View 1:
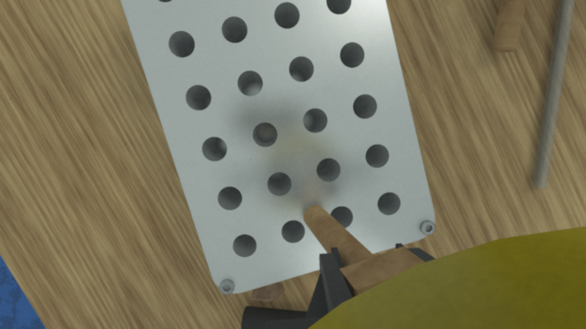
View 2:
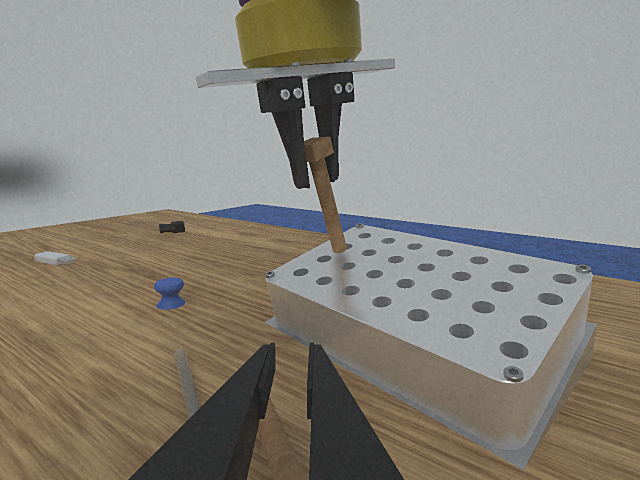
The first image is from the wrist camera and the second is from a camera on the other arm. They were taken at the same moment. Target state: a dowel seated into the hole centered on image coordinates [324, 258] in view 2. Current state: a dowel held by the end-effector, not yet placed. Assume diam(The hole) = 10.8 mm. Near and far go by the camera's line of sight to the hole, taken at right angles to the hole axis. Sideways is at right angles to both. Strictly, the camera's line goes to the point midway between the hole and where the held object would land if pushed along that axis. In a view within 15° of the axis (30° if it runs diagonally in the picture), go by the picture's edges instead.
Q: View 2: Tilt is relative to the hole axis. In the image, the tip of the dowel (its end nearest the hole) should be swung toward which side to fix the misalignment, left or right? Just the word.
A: left
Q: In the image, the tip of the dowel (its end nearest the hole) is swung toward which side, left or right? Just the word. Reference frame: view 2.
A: right
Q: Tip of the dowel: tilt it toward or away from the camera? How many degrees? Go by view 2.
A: Toward, 3°
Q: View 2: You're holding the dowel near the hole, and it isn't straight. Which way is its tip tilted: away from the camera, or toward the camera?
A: away
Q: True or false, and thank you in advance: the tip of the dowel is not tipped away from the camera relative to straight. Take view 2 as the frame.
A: False
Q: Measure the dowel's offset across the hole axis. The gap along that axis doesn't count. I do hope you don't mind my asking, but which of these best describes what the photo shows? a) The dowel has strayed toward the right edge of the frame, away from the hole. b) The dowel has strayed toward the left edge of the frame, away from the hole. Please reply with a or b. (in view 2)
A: a
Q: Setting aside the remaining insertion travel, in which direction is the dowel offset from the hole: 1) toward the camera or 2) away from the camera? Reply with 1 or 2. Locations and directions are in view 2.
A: 2
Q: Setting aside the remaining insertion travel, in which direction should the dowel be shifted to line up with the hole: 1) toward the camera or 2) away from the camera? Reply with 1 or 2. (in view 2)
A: 1
